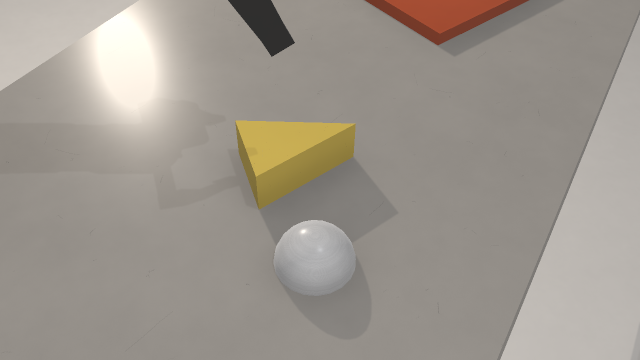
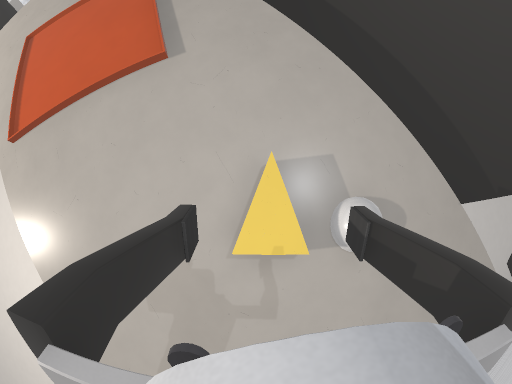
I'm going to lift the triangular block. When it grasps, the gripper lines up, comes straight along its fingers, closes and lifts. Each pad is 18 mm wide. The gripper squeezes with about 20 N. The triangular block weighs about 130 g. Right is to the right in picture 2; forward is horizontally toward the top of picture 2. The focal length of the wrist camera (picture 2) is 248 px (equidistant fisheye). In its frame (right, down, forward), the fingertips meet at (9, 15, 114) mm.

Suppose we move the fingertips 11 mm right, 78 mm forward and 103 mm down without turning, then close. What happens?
The fingers miss it, and close on air.

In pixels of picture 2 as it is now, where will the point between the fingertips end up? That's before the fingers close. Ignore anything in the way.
(275, 142)

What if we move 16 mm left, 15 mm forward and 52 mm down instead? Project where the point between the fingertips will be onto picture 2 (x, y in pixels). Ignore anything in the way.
(244, 204)

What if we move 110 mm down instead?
(264, 226)

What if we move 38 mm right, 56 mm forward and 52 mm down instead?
(318, 146)

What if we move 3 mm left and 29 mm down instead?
(265, 225)

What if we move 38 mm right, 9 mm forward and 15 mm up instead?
(363, 201)

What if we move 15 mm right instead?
(305, 224)

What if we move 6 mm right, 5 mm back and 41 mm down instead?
(278, 234)

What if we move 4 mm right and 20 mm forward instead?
(281, 181)
